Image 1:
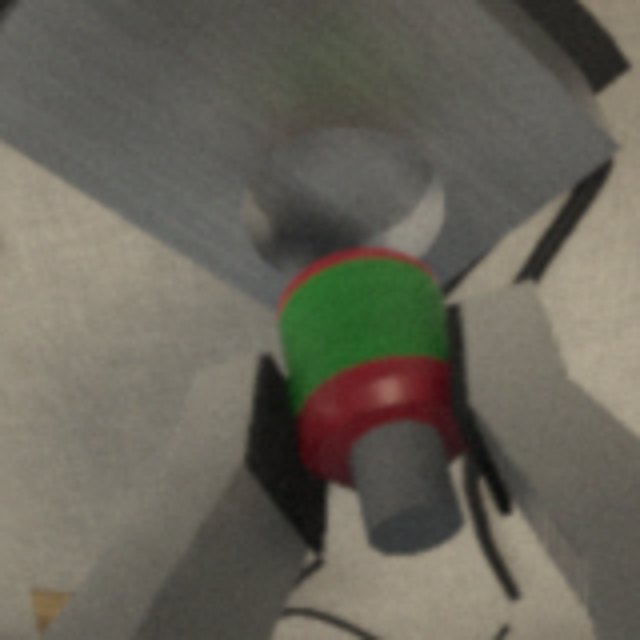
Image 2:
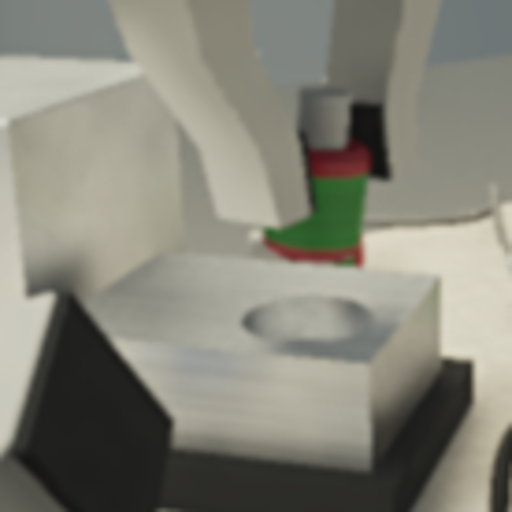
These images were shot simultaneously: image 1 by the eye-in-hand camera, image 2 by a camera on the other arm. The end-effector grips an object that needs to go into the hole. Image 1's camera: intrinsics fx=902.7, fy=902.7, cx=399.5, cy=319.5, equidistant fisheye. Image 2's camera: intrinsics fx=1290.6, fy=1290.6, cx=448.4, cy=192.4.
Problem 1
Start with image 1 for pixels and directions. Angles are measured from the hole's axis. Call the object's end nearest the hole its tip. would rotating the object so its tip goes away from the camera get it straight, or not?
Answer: yes

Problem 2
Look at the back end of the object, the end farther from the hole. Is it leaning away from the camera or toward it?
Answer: Away

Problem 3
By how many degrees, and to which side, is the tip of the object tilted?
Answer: 6° to the left

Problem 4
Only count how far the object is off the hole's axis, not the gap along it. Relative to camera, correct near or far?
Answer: Near

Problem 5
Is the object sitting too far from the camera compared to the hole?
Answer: Yes

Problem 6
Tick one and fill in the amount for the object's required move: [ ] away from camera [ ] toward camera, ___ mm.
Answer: Toward camera, 2 mm
